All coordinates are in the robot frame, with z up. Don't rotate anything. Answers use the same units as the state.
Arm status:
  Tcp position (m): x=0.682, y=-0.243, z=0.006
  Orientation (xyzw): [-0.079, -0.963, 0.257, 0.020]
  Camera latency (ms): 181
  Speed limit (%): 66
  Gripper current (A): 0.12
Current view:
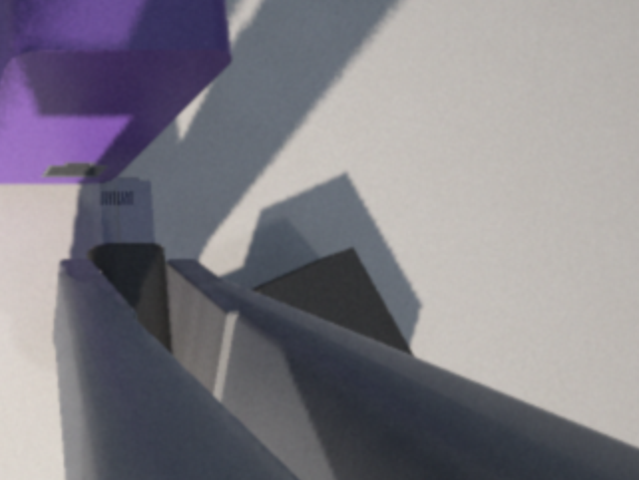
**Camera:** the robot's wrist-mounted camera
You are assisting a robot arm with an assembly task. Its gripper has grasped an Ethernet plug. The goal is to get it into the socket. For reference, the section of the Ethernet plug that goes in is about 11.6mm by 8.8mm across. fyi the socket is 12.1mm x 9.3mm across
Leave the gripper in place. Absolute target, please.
x=0.682, y=-0.243, z=0.006
